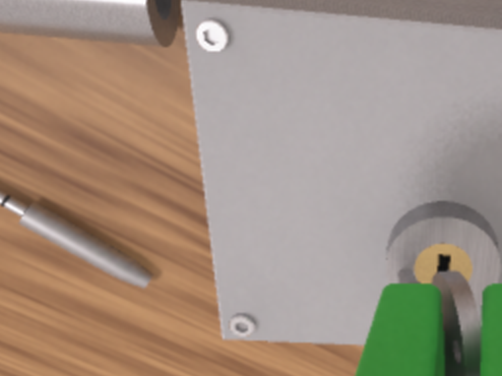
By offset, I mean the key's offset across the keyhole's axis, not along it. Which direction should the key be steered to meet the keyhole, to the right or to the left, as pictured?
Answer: It should be steered to the right.

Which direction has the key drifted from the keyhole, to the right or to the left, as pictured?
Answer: It has drifted to the left.

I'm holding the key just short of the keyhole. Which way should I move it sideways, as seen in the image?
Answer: Right.

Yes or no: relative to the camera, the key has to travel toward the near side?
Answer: Yes

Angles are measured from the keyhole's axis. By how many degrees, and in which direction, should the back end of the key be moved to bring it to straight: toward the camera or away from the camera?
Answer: 18°, away from the camera

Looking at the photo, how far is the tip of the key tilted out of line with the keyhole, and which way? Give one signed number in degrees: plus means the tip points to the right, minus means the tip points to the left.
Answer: -13°
